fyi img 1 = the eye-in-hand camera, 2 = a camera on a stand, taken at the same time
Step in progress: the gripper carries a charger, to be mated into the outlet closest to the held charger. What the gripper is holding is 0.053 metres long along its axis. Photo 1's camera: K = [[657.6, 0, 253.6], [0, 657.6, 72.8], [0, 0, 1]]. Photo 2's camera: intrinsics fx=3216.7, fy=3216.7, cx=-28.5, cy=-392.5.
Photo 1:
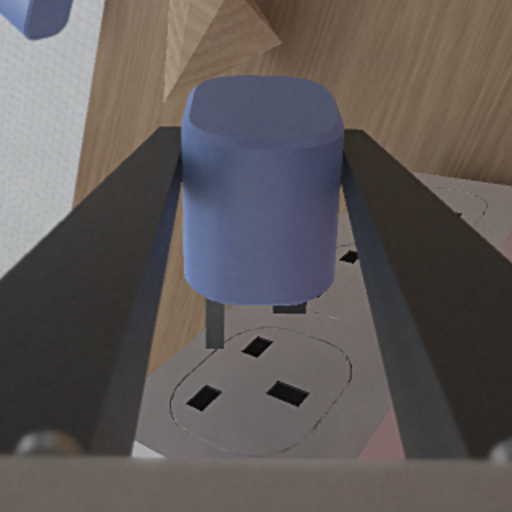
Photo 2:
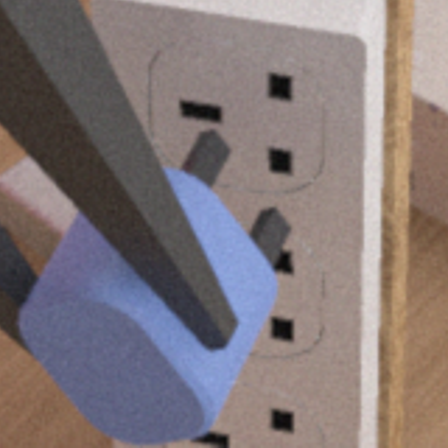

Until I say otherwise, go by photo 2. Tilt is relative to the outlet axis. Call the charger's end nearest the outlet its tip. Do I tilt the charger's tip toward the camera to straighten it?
No.
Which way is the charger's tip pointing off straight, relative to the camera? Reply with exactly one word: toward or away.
toward
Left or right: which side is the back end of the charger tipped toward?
Left
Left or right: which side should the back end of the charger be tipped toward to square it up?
Right
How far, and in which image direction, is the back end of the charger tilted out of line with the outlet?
8° to the left
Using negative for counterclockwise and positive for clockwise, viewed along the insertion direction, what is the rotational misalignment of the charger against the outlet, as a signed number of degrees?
-36°
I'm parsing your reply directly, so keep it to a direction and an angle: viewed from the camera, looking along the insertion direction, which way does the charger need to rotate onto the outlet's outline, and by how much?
clockwise 36°
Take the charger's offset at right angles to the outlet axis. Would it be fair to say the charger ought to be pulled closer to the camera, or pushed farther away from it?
pulled
